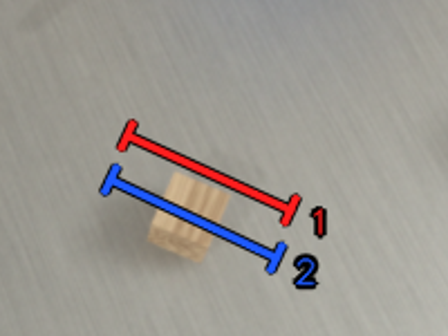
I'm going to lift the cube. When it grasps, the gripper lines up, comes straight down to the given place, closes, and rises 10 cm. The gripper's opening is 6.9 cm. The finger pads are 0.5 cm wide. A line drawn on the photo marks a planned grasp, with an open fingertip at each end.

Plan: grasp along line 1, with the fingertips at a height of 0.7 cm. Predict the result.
The fingers miss it, and close on air.
